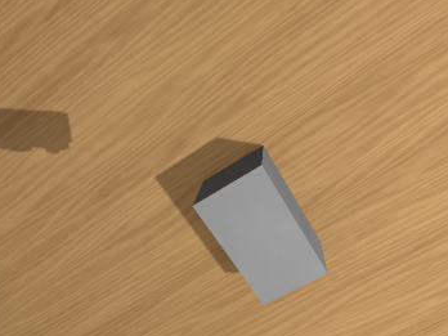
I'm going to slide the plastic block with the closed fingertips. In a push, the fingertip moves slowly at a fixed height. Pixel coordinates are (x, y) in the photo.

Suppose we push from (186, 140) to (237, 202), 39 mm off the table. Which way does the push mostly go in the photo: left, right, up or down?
down

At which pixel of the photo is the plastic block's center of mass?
(263, 225)

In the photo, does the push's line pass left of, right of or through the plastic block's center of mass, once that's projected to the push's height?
Through it

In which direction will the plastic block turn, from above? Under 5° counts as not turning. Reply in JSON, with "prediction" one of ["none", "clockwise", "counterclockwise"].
{"prediction": "none"}
